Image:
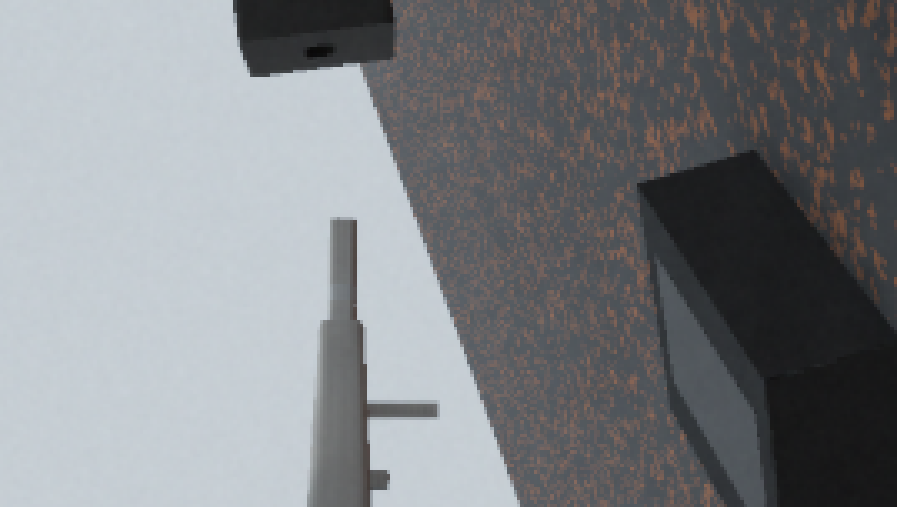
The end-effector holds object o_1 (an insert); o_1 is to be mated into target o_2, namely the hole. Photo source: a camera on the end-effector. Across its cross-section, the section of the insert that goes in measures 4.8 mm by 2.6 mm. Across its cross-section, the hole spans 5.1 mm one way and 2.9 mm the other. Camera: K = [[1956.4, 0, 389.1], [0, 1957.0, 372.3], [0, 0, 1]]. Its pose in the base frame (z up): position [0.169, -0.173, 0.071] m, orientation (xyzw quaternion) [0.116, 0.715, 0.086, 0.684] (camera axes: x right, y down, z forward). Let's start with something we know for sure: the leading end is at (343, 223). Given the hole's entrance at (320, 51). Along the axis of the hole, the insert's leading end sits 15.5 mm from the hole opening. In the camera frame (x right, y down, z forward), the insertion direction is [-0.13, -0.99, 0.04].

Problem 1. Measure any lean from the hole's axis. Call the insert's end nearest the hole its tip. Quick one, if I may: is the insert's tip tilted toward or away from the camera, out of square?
Away
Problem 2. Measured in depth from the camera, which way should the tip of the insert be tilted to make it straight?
Toward the camera
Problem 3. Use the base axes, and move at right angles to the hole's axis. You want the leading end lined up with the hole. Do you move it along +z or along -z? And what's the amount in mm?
0 mm
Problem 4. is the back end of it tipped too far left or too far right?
left
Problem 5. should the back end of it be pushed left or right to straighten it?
right
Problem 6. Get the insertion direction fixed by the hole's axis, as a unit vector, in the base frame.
[0.00, -0.99, -0.15]
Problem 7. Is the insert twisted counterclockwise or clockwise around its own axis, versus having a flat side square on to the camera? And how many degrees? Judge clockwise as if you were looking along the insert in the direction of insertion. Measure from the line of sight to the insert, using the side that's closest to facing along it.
Unclear from this view: somewhere between 18° clockwise and 15° counterclockwise. A closer look or another angle would help.
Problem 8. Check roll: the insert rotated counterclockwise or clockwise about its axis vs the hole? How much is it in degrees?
Can't tell exactly from this view: somewhere between 20° clockwise and 12° counterclockwise. I'd look again from closer, or from another side.
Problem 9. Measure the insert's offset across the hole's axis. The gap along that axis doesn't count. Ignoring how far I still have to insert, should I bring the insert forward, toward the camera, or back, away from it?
I should bring it forward.
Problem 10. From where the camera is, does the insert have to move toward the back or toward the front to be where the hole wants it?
front
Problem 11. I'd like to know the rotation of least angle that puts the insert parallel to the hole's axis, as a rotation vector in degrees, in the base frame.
[-8, 1, -6]
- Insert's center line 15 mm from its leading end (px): (341, 373)
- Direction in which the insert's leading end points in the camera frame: [0.01, -0.99, 0.15]
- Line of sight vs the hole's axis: 78°
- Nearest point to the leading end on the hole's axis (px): (341, 212)
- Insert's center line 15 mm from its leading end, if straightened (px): (363, 373)
